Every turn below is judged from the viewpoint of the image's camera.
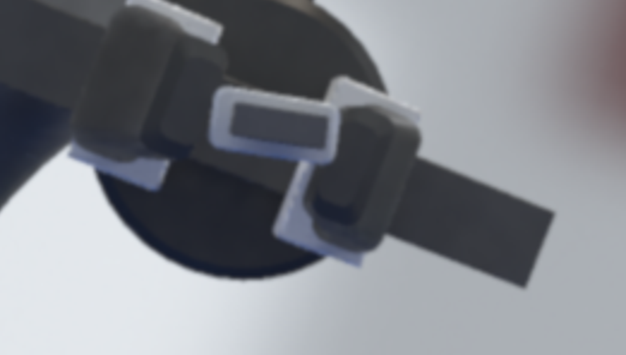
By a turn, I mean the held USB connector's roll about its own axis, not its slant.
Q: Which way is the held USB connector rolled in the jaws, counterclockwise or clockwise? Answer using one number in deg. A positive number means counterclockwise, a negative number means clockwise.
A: 13
